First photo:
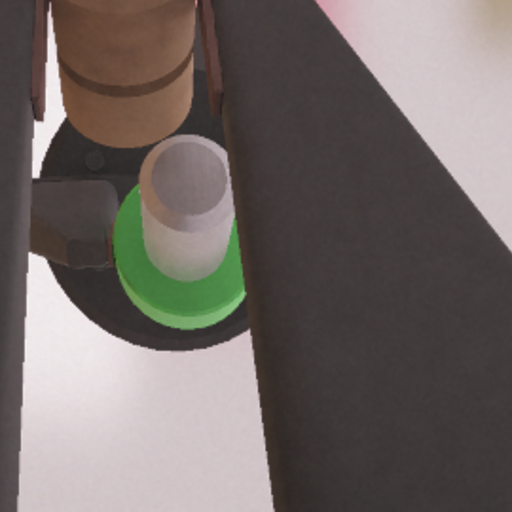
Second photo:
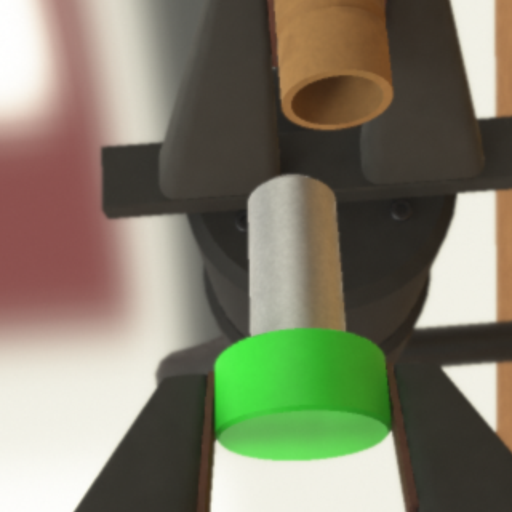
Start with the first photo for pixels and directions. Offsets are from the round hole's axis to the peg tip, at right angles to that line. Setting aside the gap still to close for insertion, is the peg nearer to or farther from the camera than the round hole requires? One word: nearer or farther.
nearer

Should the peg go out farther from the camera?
Yes

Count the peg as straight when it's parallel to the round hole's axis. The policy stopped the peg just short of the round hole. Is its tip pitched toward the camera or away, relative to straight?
Its tip is pitched toward the camera.

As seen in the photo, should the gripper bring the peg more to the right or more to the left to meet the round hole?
It should bring it more to the left.

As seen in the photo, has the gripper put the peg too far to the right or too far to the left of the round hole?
It has put it too far to the right.

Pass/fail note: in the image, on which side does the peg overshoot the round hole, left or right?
Right
